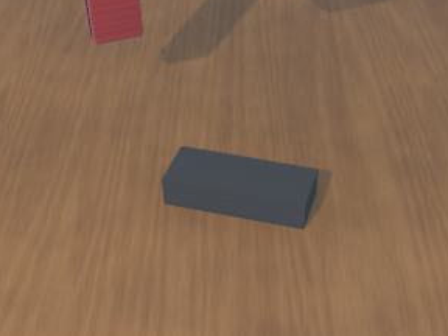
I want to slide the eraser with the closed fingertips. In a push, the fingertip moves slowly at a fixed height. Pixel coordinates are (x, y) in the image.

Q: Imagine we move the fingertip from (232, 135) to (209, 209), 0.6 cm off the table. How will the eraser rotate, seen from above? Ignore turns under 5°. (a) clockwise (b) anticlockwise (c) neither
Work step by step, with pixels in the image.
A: In the image, it goes mostly down.
The center of mass is at (241, 186).
The push's line passes left of the center of mass.
Pushing down, left of the center of mass, turns it counterclockwise.
Answer: b
